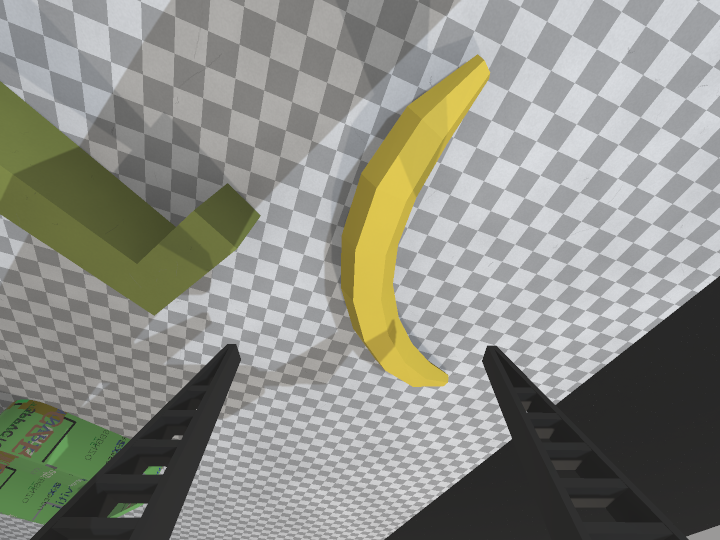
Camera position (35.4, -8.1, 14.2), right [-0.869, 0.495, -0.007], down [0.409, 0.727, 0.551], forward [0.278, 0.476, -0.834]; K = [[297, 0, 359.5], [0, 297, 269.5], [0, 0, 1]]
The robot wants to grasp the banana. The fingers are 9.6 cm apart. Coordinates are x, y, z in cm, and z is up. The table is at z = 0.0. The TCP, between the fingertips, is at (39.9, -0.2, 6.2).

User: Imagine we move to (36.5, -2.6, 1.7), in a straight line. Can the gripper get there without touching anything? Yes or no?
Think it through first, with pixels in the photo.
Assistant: Path of the gripper's tip: (361, 352) to (401, 216)
Height above the table: 6.2 cm to 1.7 cm
Nothing is in the way.
Answer: Yes

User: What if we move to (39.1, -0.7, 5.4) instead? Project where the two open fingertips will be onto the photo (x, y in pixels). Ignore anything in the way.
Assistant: (252, 319) and (492, 321)
